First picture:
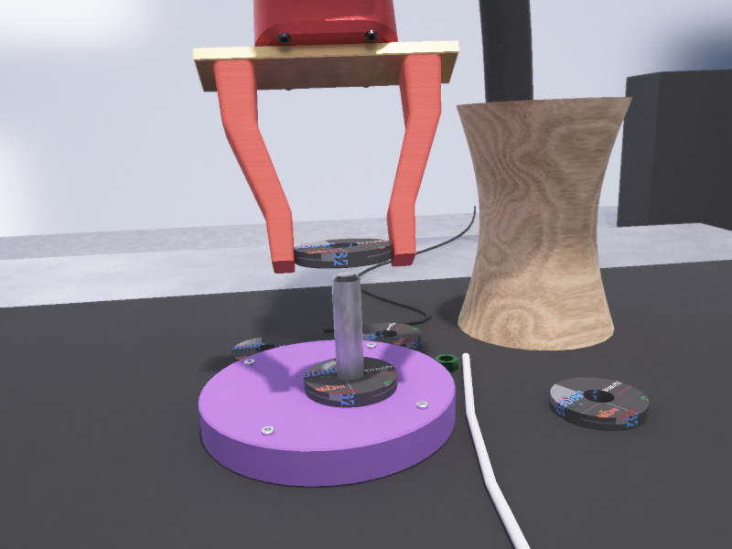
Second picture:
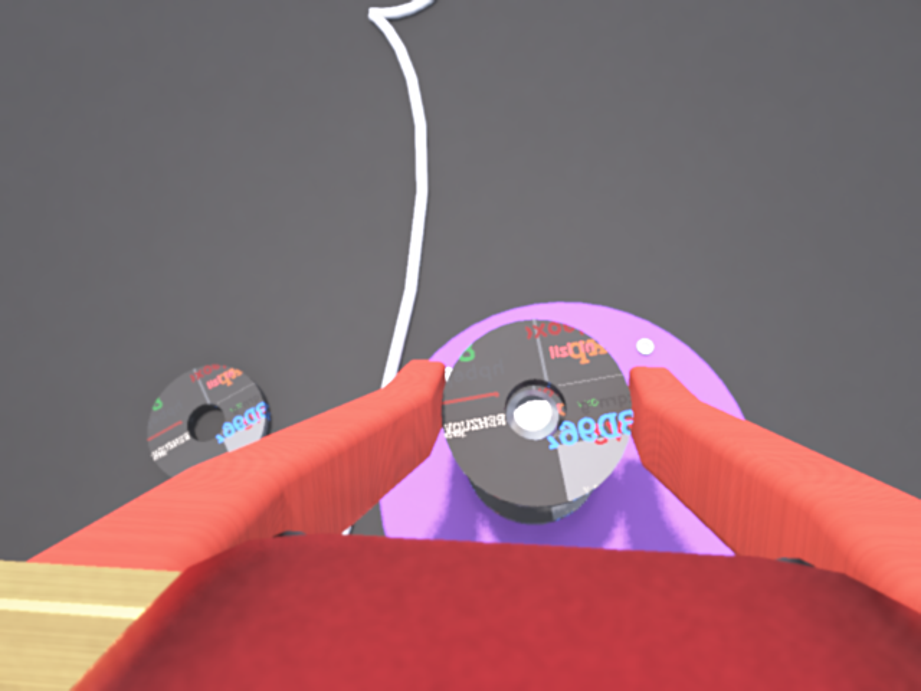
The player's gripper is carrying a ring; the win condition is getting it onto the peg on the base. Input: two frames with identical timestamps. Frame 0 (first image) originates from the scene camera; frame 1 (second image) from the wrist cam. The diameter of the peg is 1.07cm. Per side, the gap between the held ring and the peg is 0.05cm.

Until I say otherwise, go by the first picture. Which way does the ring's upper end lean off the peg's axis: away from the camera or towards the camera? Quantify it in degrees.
Away, 3°
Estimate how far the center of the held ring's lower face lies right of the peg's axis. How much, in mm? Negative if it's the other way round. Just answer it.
-0.6
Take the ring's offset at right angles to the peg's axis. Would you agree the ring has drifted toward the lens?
No
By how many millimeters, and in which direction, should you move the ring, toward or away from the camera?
1.7 mm toward the camera
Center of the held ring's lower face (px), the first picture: (343, 259)
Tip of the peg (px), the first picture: (345, 274)
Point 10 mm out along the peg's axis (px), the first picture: (344, 247)
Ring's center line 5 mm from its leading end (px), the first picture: (342, 246)
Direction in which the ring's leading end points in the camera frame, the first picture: [0.05, 0.98, 0.20]
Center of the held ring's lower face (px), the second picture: (535, 414)
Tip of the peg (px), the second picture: (532, 412)
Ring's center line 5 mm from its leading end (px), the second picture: (535, 409)
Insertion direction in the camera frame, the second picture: [0.10, 0.35, 0.93]
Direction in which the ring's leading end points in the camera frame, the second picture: [0.09, 0.30, 0.95]
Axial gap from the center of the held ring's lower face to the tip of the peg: 5.2 mm
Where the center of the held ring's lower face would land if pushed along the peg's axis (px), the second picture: (534, 420)
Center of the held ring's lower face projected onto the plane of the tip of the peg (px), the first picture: (343, 273)
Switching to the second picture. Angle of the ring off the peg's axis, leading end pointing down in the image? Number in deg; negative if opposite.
-3
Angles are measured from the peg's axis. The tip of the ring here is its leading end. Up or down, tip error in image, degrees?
Up 3°
